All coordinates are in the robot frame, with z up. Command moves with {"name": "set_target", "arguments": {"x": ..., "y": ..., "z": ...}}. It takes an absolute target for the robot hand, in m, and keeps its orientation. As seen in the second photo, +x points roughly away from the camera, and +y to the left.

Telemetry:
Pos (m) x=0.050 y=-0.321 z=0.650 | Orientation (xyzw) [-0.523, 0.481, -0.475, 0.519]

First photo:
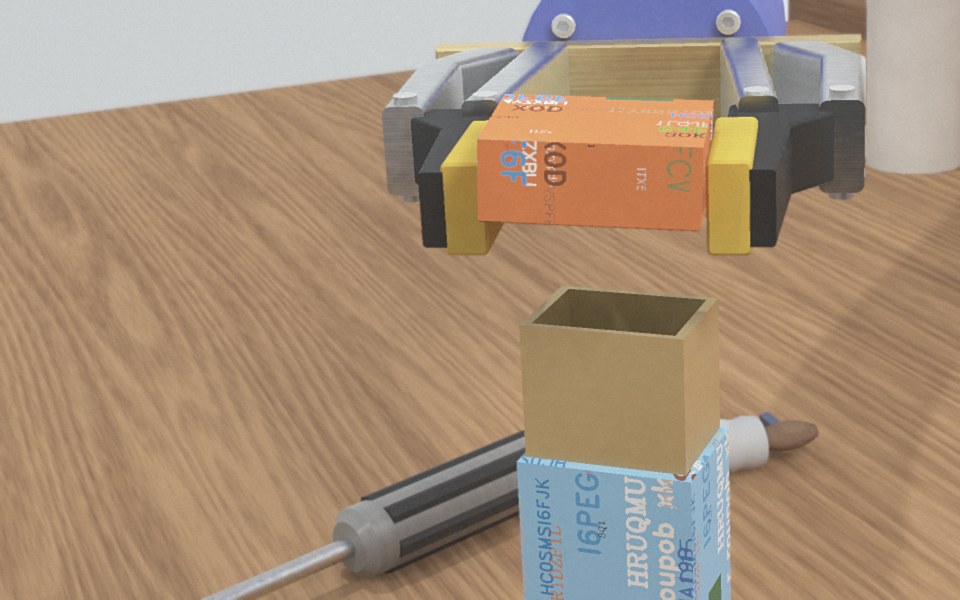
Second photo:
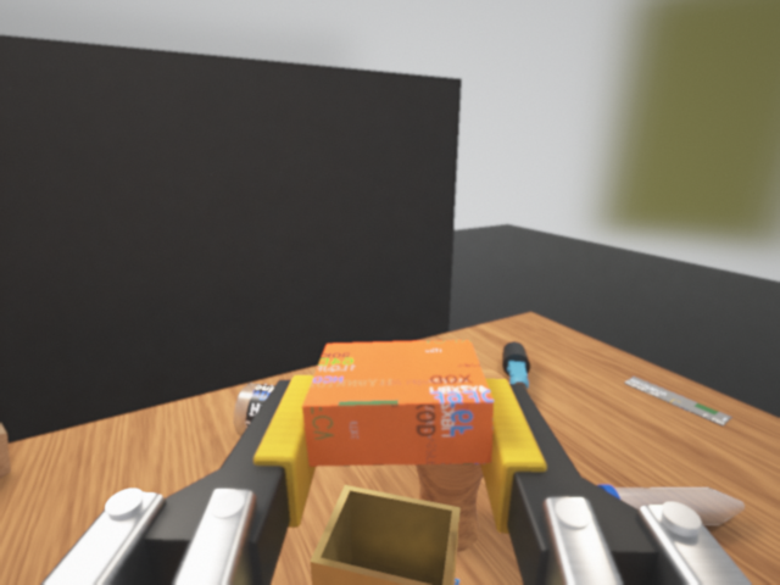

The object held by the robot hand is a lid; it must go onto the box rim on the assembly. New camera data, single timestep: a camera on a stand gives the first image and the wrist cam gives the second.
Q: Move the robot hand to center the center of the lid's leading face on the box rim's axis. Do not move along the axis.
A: {"name": "set_target", "arguments": {"x": 0.041, "y": -0.320, "z": 0.650}}
